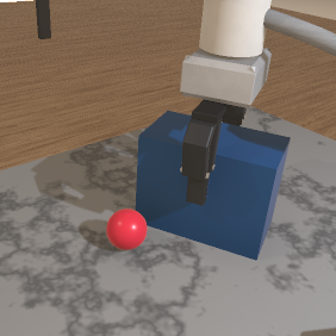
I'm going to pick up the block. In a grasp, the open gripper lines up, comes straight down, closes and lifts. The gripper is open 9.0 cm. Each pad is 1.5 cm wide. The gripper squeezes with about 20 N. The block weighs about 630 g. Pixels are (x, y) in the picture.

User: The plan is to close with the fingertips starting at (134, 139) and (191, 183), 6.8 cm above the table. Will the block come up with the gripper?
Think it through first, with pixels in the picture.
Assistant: Way in: clear.
The fingers overlap it by 2.3 cm from their tips.
They meet a corner or a slope.
That's too steep for friction to hold.
Answer: No
